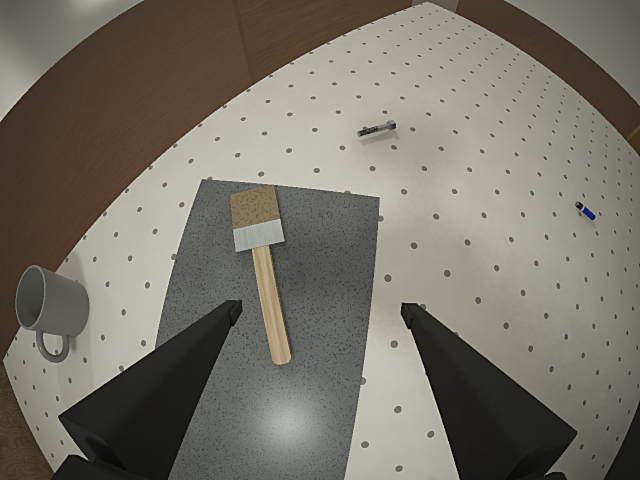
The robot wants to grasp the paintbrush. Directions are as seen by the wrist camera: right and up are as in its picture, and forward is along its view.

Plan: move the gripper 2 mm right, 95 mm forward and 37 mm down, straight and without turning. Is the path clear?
Yes.

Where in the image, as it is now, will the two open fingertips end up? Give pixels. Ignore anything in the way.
[274, 320] and [371, 322]

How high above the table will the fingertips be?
25 mm

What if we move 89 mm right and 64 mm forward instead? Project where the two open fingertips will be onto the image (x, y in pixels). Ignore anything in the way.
[378, 286] and [477, 283]

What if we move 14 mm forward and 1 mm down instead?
[248, 301] and [394, 303]

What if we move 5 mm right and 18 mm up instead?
[250, 274] and [411, 276]

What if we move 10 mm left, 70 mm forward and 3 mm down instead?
[254, 288] and [364, 290]
